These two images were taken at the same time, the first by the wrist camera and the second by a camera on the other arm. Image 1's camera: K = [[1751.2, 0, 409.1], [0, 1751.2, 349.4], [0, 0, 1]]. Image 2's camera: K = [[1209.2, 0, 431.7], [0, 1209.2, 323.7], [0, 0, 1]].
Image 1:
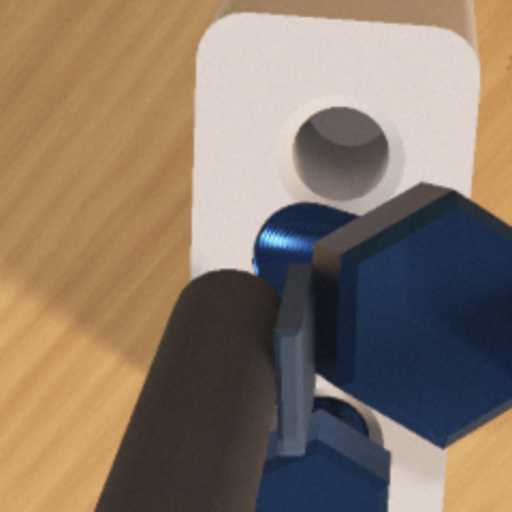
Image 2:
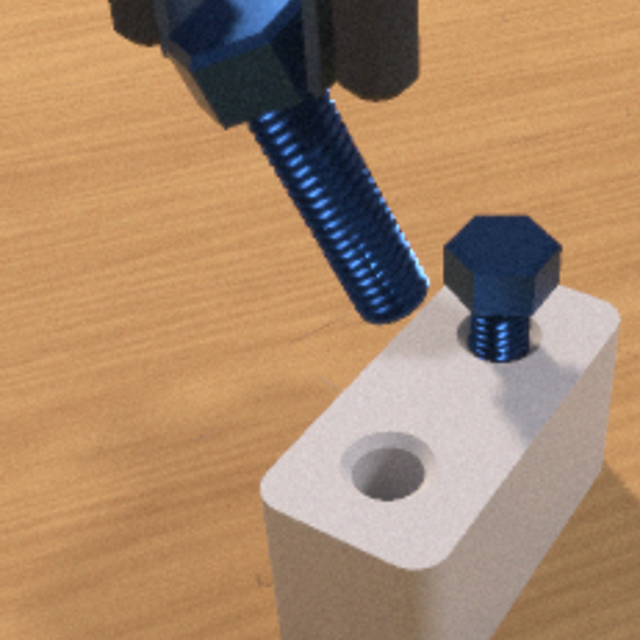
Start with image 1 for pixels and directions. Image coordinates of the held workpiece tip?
(303, 254)
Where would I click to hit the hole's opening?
(339, 158)
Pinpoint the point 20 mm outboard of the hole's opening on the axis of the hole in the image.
(331, 205)
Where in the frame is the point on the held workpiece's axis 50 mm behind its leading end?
(447, 320)
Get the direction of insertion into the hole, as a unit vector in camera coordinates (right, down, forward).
[0.01, -0.38, 0.93]
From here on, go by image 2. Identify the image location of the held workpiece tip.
(394, 298)
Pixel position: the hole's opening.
(388, 465)
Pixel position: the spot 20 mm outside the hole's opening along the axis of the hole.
(384, 378)
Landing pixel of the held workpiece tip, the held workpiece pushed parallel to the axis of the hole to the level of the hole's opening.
(399, 468)
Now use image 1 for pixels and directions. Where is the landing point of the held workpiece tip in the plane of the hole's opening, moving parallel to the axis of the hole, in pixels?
(323, 160)
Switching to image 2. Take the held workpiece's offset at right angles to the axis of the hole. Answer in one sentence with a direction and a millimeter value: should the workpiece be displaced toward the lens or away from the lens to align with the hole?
It should be displaced 0.8 mm away from the lens.
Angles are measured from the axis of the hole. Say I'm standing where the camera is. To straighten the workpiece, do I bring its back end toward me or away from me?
Away
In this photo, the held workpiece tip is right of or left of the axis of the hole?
right
